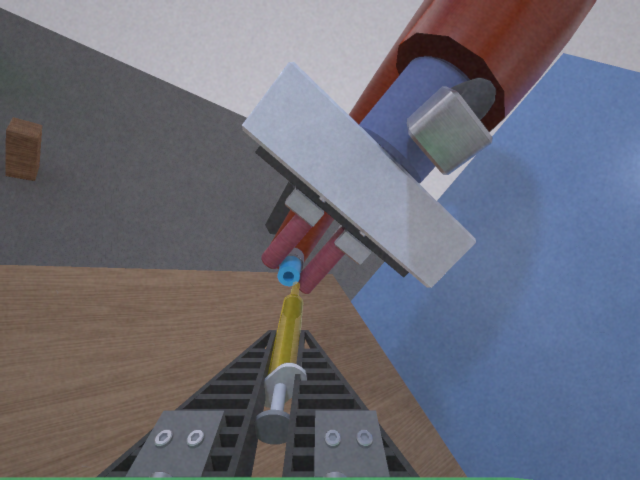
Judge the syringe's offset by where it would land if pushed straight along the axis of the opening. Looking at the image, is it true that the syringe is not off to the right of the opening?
No

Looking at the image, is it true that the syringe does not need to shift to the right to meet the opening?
Yes

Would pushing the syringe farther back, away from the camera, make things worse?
No
